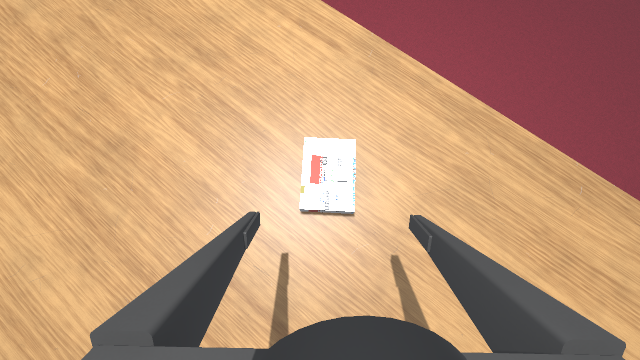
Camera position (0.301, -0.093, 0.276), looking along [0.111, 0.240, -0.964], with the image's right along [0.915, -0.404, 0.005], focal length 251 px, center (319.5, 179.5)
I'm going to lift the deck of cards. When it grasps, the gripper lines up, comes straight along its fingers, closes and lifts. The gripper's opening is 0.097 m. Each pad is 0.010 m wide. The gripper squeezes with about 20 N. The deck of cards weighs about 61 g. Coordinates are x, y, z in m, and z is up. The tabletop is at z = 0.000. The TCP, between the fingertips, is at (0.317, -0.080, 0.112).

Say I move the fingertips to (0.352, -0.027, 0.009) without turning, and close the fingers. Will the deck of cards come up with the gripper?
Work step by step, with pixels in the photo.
Open fingertips: (293, 172) and (380, 174)
Their height above the table: 0.009 m
Way in: clear.
The fingers overlap it by 0.011 m from their tips.
Width at the pads: 0.057 m
Once gripped, the pads press on it head-on.
Weight: about 61 g
Center of mass: (328, 175)
The pads can hold that.
Answer: Yes

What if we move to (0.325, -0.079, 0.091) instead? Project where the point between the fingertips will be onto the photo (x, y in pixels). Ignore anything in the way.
(341, 217)

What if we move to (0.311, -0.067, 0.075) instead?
(317, 212)

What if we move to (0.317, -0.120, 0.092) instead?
(357, 276)

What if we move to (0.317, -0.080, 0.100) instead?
(333, 221)

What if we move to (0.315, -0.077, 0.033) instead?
(326, 226)

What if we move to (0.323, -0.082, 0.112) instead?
(343, 217)

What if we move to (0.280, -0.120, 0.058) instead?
(308, 291)
